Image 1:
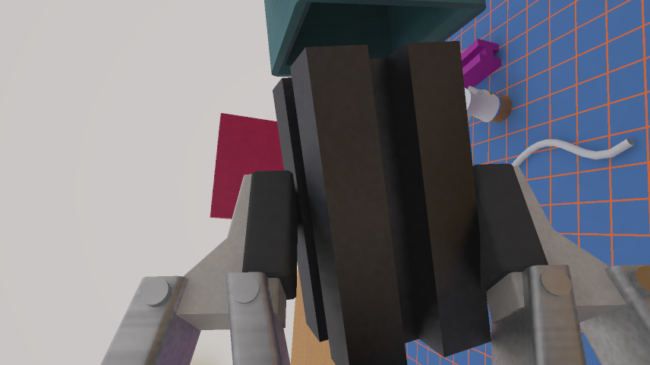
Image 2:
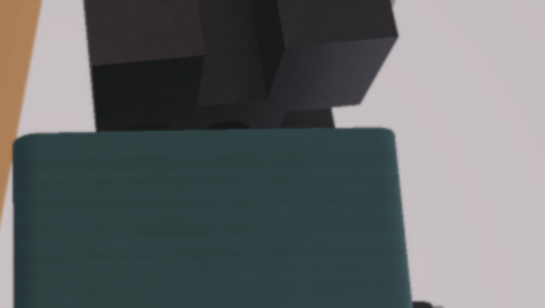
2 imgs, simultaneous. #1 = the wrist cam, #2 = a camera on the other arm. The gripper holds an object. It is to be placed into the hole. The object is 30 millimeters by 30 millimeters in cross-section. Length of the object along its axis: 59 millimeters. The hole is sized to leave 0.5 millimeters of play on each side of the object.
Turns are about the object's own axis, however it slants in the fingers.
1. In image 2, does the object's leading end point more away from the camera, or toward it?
toward

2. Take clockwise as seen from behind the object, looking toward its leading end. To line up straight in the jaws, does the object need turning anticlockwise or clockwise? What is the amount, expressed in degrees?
anticlockwise, 19°

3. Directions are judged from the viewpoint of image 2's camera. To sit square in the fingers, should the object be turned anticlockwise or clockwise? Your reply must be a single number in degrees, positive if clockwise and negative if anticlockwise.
19

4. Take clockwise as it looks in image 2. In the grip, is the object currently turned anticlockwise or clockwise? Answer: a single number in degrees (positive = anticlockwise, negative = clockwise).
19

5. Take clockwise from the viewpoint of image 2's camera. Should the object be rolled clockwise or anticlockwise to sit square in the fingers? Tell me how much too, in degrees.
clockwise, 19°
